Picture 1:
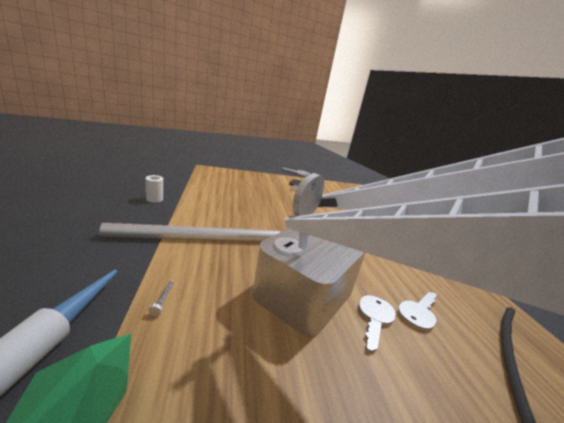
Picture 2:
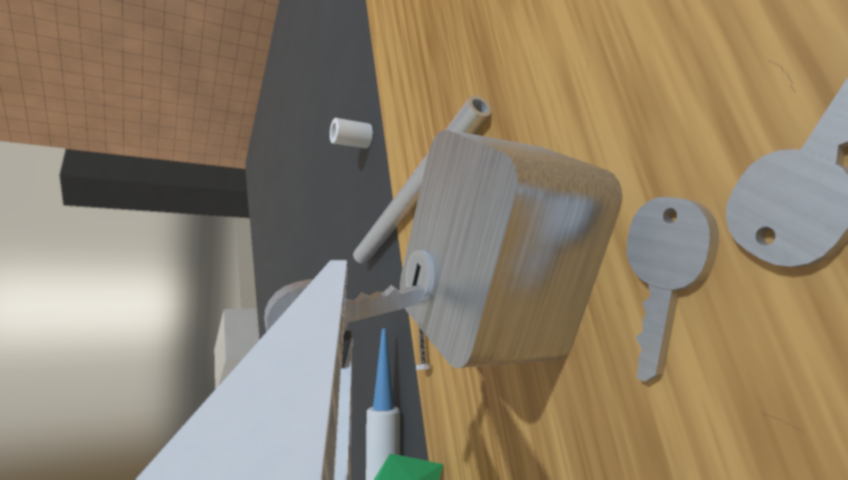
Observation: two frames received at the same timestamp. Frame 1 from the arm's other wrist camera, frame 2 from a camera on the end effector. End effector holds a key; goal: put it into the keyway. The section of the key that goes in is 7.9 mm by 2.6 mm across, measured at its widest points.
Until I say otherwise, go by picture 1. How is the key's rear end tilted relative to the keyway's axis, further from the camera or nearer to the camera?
nearer
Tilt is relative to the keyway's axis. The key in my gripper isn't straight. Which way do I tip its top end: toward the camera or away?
Away from the camera.
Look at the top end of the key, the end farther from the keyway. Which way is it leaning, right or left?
Left
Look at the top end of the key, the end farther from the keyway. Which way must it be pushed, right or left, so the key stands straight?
Right
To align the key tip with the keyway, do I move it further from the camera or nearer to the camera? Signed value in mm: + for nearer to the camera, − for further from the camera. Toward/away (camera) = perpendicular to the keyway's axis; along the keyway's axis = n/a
-4.7
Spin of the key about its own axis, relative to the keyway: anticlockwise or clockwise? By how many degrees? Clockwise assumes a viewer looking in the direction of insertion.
clockwise, 1°
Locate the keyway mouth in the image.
(288, 244)
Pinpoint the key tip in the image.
(303, 248)
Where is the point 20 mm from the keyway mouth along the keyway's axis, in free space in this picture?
(294, 215)
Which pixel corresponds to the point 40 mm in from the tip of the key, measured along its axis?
(309, 190)
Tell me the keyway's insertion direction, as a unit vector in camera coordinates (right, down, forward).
[-0.17, 0.90, 0.40]
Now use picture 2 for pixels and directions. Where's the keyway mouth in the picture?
(416, 276)
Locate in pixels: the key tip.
(423, 290)
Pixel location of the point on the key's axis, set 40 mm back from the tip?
(294, 321)
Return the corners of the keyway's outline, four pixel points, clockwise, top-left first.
(417, 262), (421, 266), (415, 289), (411, 285)
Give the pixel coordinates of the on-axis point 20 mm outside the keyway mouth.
(359, 275)
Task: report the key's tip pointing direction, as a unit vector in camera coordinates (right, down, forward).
[0.90, -0.18, 0.39]
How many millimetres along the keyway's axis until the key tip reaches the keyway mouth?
2.3 mm
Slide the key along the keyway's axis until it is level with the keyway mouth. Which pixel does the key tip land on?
(429, 290)
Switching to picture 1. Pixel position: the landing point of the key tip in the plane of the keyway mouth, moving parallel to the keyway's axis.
(302, 251)
